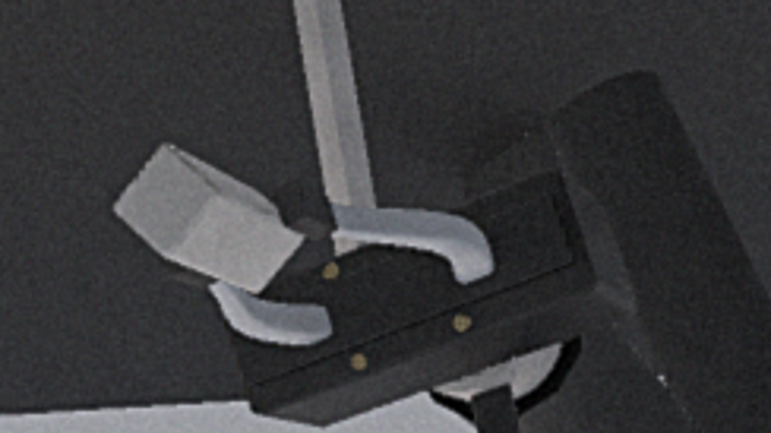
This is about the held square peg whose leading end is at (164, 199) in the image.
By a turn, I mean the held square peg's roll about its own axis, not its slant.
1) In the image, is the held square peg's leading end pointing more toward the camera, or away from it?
Toward

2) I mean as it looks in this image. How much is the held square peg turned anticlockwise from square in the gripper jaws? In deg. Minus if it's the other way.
+30

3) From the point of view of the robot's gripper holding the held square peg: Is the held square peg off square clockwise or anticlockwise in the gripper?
Clockwise
